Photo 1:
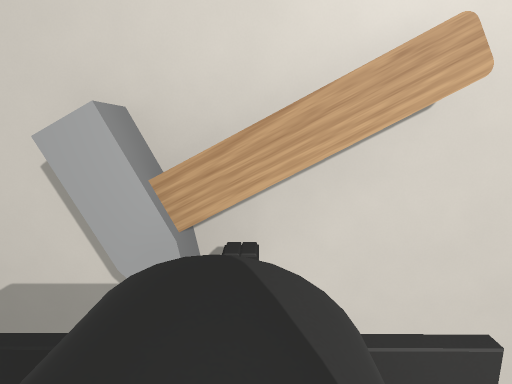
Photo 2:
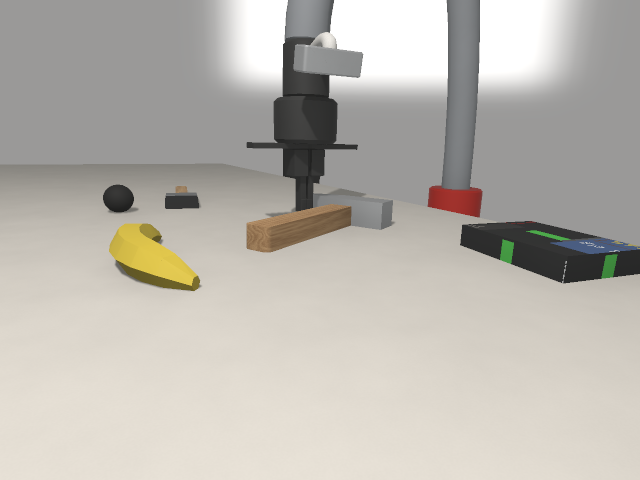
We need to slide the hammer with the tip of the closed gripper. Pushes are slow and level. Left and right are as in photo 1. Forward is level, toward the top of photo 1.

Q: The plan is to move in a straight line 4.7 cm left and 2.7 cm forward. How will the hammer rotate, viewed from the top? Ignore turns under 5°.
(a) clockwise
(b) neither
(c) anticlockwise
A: b

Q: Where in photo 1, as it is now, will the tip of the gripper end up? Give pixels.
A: (145, 203)

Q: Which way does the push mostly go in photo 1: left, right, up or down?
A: left

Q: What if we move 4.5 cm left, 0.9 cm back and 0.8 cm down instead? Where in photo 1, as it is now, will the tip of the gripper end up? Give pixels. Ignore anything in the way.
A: (159, 265)

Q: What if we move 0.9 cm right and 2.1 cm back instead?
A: (259, 294)

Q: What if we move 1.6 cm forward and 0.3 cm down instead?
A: (242, 223)

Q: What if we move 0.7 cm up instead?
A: (241, 262)
